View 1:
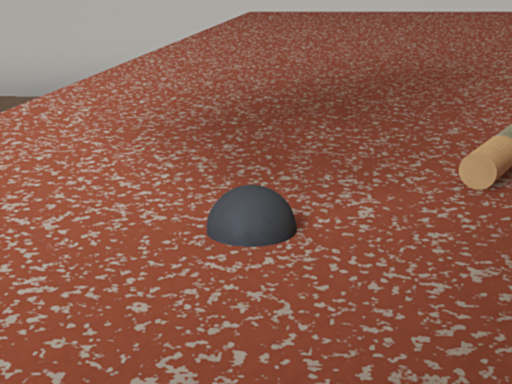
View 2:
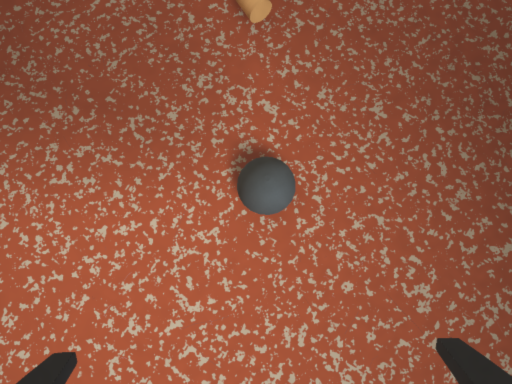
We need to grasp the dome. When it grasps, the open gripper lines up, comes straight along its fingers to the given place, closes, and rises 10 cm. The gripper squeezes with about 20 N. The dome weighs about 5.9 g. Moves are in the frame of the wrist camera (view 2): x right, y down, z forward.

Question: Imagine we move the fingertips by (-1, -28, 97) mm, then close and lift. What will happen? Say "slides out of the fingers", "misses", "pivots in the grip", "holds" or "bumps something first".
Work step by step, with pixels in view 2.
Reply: Open fingertips: (165, 221) and (344, 215)
Their height above the table: 6 mm
Way in: clear.
Between the pads: nothing. They close 3 mm short of it.
Answer: misses

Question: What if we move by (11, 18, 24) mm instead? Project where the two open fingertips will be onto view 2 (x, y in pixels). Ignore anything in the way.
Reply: (146, 375) and (432, 364)

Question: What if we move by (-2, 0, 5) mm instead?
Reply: (77, 348) and (419, 335)
